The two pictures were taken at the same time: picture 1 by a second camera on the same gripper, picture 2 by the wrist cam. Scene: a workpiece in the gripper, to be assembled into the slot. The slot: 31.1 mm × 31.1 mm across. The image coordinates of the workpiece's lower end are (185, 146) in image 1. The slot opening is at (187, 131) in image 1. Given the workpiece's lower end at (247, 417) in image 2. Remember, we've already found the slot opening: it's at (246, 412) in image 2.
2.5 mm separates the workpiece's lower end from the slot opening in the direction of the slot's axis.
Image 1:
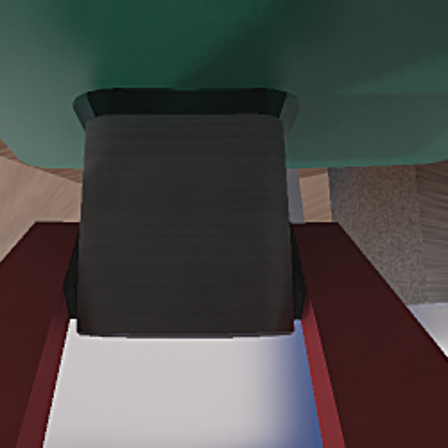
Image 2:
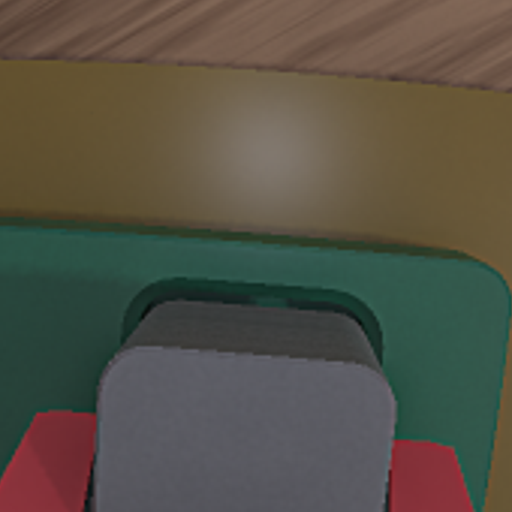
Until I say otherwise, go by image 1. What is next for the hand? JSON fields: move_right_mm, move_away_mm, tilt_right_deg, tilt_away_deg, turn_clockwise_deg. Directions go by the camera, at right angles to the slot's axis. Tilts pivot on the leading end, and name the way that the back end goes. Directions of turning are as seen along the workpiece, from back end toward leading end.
{"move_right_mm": 0.3, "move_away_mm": 0.0, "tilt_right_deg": 0, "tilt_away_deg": 0, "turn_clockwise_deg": 0}
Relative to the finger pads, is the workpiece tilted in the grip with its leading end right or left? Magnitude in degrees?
left, 1 deg
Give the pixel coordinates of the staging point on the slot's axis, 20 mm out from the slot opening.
(187, 249)
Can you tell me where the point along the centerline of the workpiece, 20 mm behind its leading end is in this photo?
(186, 265)
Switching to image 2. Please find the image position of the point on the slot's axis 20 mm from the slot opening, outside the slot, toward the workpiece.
(241, 457)
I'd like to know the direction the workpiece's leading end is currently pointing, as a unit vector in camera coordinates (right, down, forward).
[0.15, -0.19, 0.97]
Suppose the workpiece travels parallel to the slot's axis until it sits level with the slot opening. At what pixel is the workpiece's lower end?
(248, 412)
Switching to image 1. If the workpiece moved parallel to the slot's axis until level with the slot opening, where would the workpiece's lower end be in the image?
(185, 131)
